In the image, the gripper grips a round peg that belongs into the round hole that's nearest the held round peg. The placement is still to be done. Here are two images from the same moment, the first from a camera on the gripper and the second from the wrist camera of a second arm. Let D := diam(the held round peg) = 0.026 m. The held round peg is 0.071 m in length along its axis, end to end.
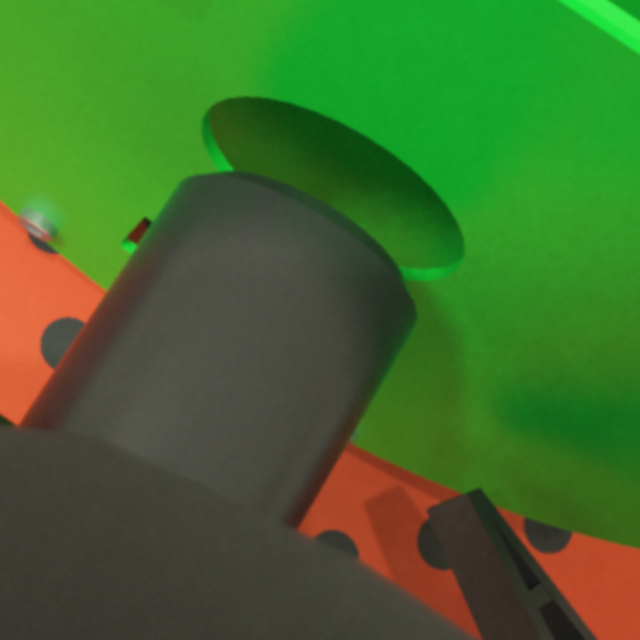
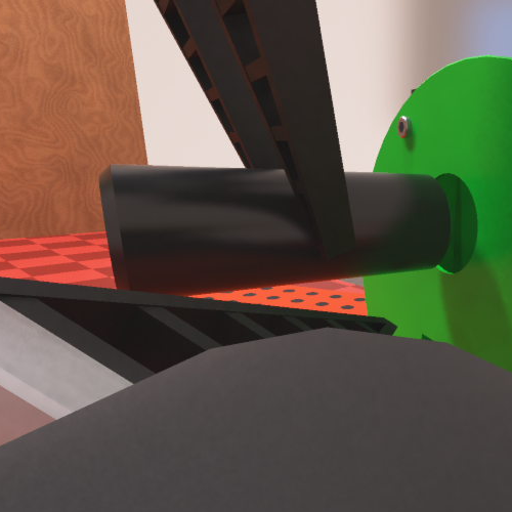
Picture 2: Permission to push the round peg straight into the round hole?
Yes. It's lined up and straight, so slide it straight in.
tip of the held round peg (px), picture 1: (301, 244)
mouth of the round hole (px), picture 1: (327, 194)
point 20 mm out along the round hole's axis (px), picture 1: (221, 363)
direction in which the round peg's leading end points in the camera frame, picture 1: [0.54, -0.81, 0.23]
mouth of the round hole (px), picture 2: (446, 224)
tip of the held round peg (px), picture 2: (429, 222)
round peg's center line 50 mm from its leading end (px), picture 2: (233, 230)
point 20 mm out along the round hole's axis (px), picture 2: (384, 227)
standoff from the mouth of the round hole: 6.1 mm
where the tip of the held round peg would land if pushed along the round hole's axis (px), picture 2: (447, 221)
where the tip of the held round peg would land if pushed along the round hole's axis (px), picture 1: (332, 193)
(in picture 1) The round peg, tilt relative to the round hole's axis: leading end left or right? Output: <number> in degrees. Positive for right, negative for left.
0
